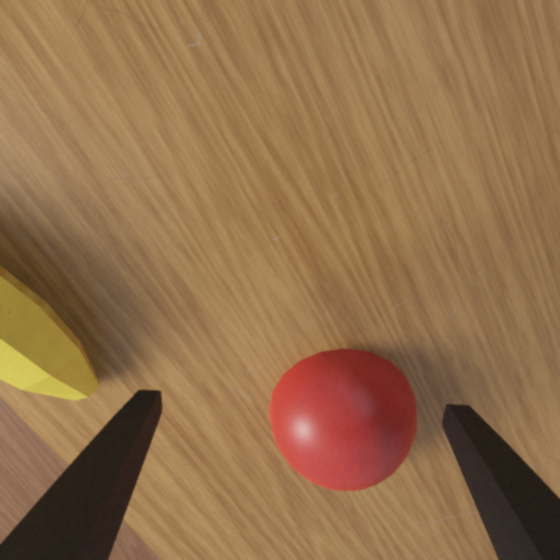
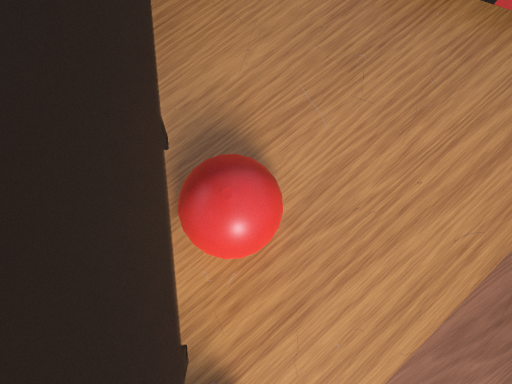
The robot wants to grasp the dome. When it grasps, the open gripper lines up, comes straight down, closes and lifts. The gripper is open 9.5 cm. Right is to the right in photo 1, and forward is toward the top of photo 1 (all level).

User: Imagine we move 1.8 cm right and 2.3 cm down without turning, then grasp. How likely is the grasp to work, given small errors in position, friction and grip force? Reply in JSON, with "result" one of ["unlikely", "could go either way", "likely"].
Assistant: {"result": "unlikely"}

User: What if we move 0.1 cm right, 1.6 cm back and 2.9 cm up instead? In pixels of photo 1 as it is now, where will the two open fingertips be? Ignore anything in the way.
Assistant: [143, 510] and [473, 526]

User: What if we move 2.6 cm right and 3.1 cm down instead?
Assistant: [247, 350] and [482, 361]
